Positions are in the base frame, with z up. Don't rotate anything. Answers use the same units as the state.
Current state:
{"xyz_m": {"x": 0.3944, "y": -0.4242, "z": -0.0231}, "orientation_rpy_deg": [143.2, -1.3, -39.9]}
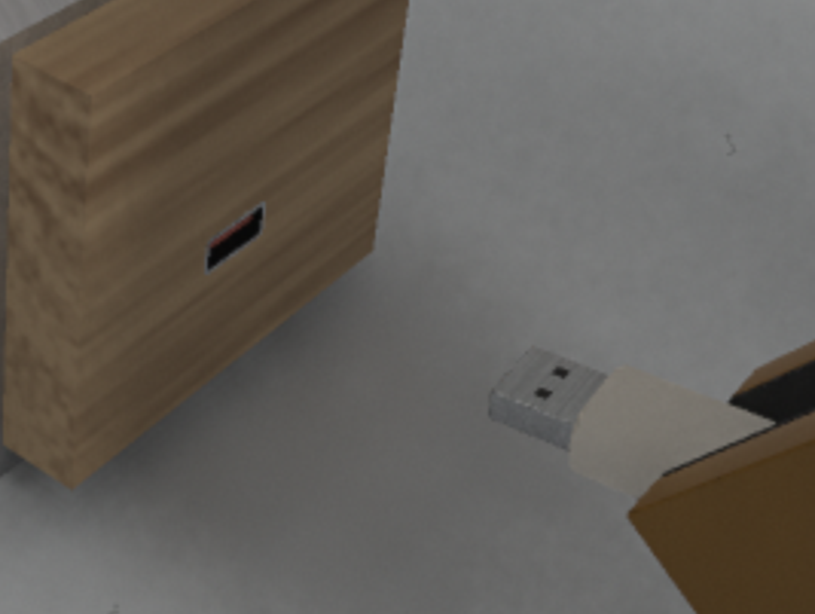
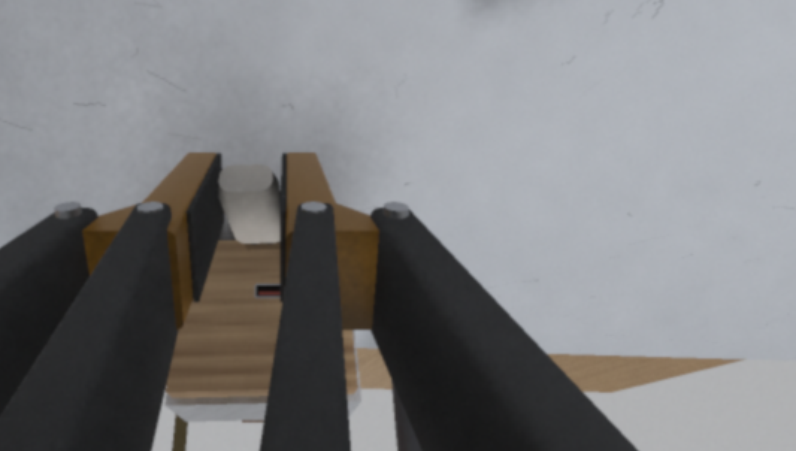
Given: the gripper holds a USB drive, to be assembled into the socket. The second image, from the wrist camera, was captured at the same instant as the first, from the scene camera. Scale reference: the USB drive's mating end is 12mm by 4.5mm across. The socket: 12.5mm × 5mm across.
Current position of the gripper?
{"x": 0.3944, "y": -0.4242, "z": -0.0231}

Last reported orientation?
[143.2, -1.3, -39.9]
